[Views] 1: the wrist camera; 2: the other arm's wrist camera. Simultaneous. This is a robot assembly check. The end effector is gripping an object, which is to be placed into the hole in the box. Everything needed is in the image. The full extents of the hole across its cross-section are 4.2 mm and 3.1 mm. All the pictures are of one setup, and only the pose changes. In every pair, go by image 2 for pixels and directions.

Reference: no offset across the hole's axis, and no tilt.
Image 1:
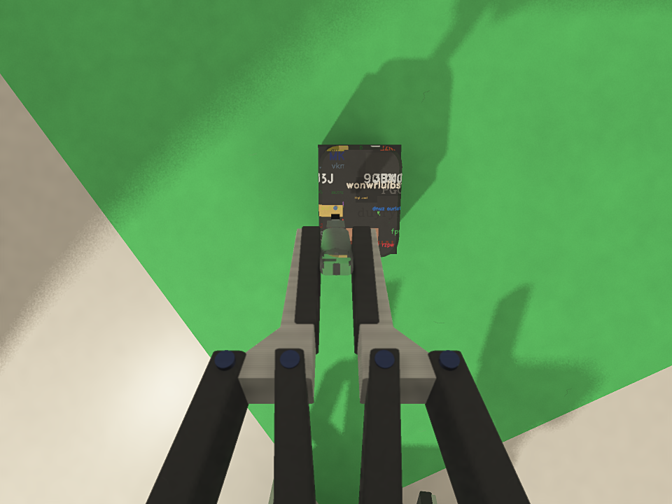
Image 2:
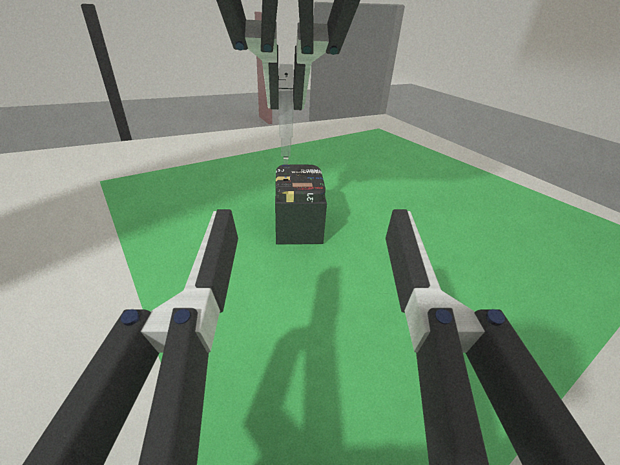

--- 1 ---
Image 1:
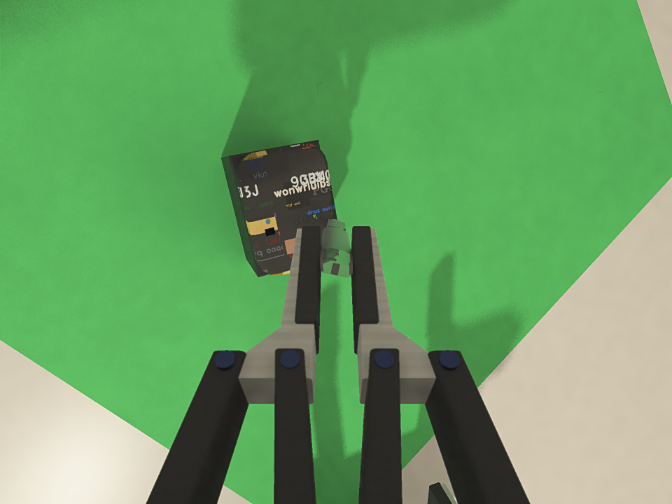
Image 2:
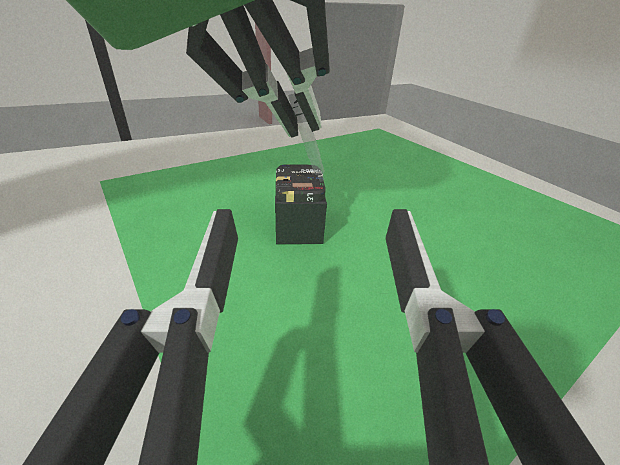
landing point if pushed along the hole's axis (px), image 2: (322, 181)
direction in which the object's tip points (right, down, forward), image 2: [0.30, 0.77, 0.56]

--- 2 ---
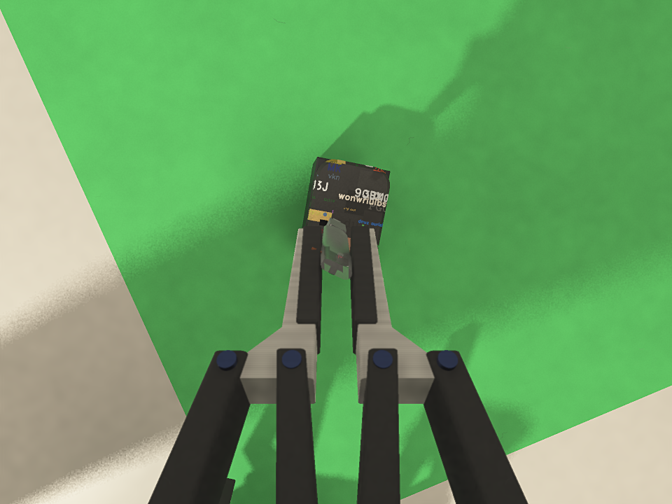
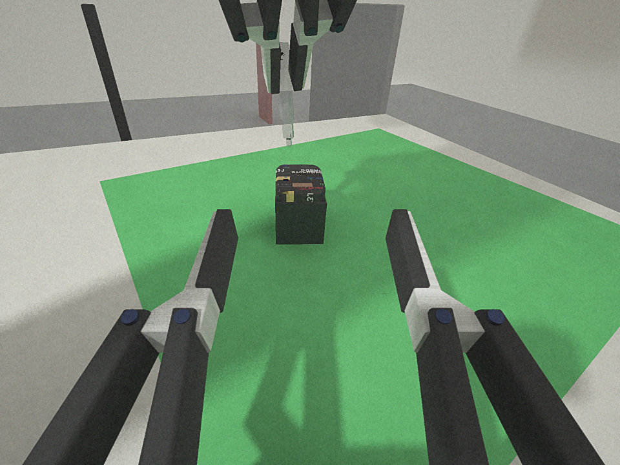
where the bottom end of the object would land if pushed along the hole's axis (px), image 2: (288, 178)
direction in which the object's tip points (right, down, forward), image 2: [0.02, 0.71, 0.71]

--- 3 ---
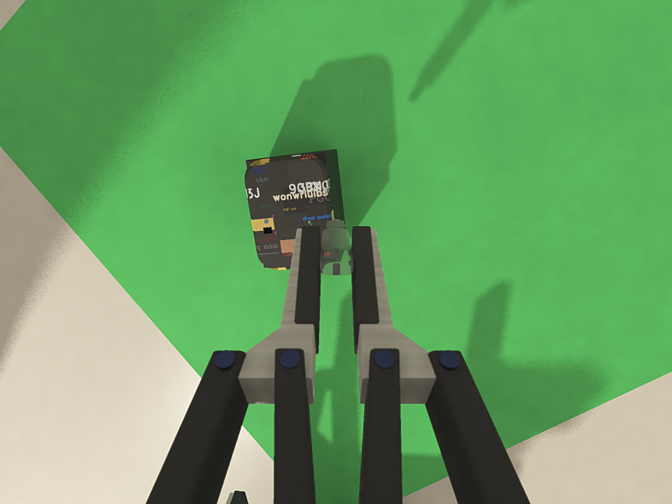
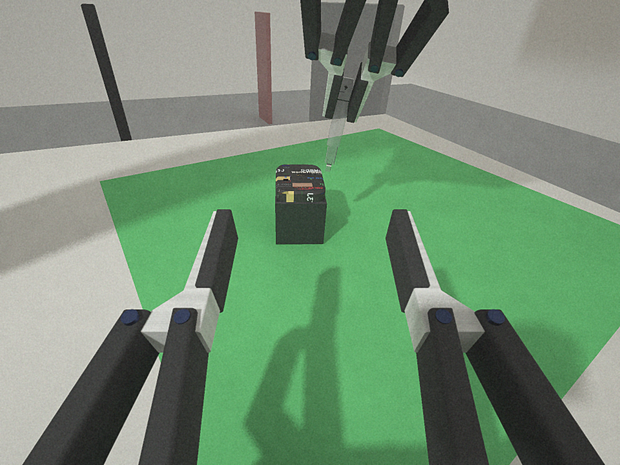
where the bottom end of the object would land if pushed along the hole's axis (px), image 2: (327, 179)
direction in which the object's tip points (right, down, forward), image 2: [-0.17, 0.81, 0.57]

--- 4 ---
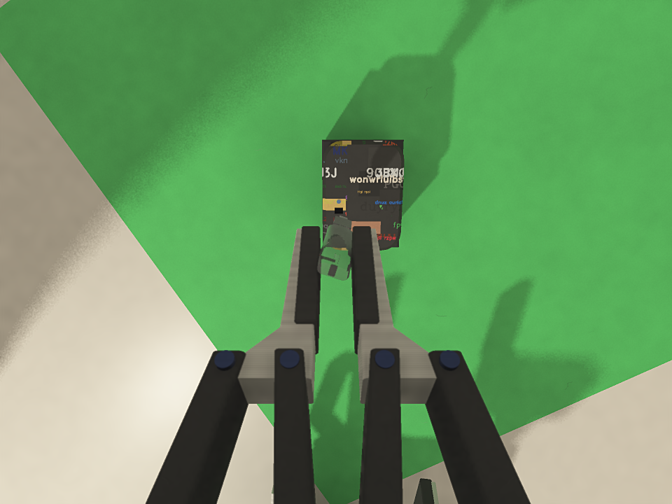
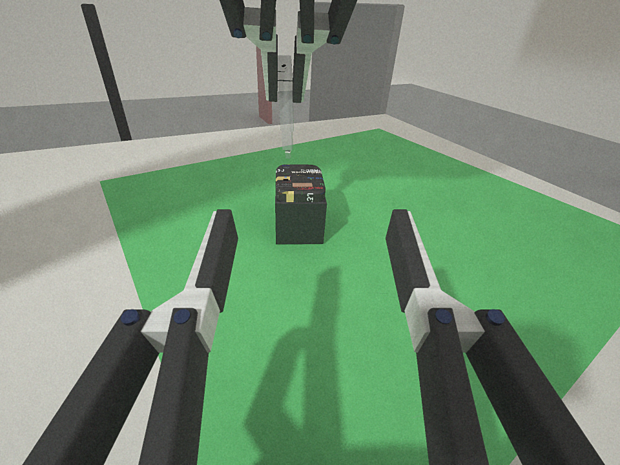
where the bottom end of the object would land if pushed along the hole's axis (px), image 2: (288, 180)
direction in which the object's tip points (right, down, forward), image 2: [0.00, 0.80, 0.60]

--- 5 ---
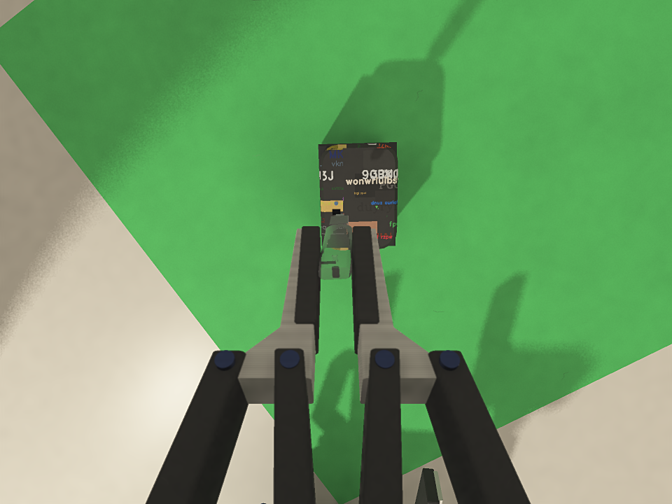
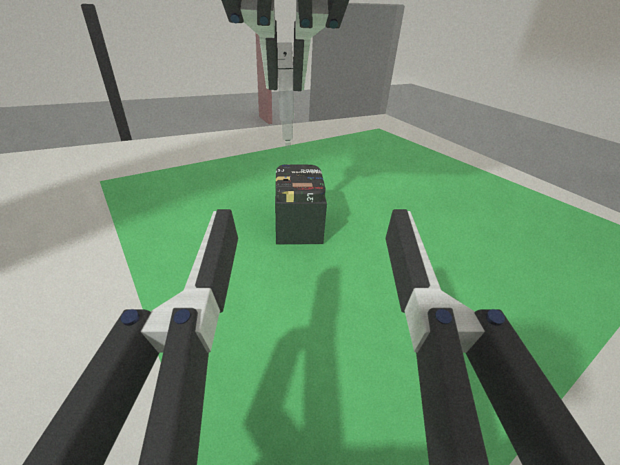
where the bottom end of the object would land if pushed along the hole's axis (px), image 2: (287, 178)
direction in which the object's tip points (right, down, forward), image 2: [-0.01, 0.78, 0.62]
